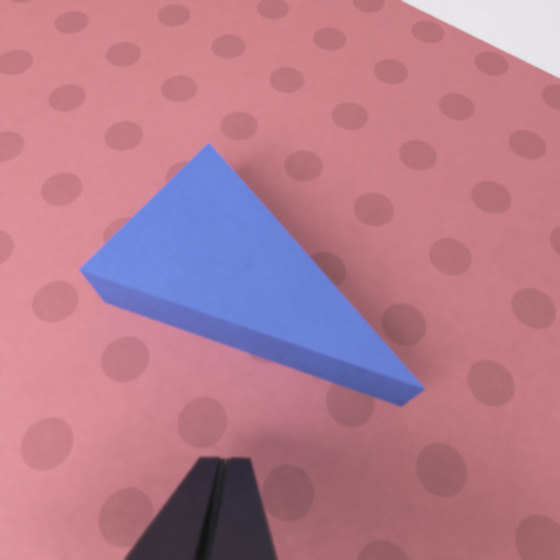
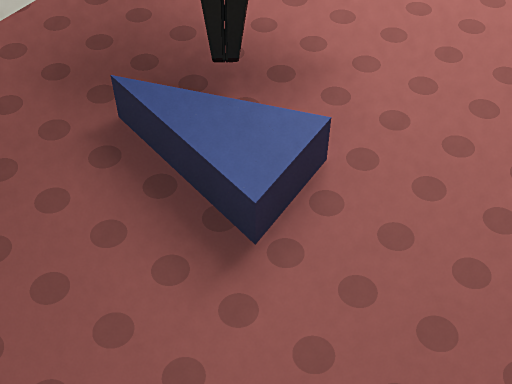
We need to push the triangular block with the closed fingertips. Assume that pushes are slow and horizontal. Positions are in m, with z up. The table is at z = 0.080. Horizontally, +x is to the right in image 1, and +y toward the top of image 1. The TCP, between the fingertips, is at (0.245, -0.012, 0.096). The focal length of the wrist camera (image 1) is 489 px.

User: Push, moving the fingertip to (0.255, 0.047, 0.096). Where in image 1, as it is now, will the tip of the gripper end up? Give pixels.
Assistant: (270, 255)

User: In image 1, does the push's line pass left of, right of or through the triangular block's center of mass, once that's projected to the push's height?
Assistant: Right of it

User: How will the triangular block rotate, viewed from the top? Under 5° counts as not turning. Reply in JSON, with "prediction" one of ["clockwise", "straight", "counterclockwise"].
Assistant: {"prediction": "counterclockwise"}
